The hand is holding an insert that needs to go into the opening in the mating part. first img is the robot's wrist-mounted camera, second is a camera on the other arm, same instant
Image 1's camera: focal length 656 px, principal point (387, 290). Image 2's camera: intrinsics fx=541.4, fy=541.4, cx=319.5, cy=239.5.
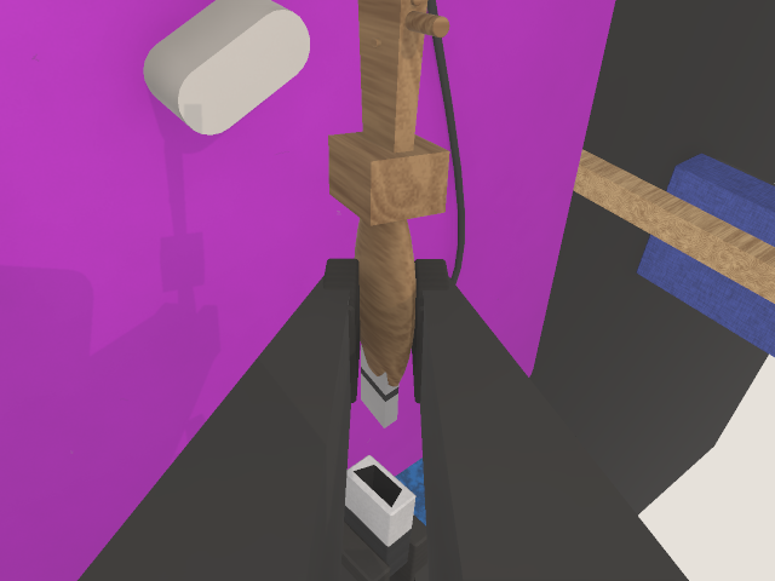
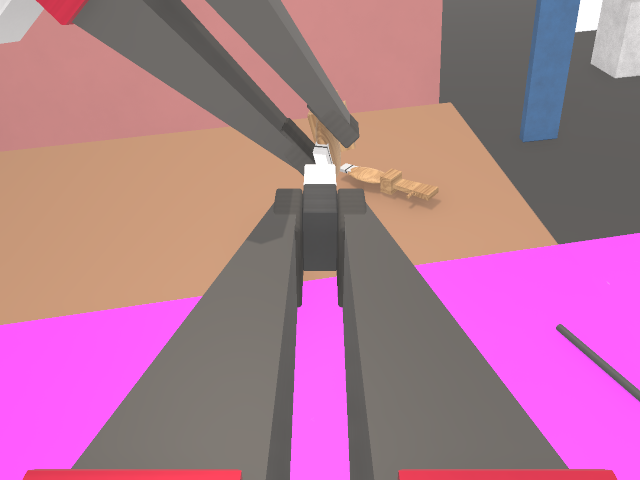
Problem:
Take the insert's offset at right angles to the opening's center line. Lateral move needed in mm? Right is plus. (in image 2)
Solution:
-0.9 mm
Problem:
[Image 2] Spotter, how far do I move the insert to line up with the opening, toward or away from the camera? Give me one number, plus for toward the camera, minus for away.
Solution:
+2.4 mm
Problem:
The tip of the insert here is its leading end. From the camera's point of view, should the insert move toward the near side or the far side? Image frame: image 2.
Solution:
Toward the near side.
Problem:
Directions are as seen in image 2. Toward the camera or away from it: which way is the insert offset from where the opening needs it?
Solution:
Away
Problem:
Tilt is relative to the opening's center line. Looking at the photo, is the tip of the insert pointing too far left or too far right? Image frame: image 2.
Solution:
It's pointing too far left.
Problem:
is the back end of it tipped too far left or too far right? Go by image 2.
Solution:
right
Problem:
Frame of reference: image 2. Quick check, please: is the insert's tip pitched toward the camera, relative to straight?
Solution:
Yes
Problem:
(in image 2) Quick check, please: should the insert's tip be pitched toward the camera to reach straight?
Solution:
No
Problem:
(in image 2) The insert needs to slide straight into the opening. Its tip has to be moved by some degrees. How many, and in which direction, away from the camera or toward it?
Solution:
7 degrees, away from the camera.
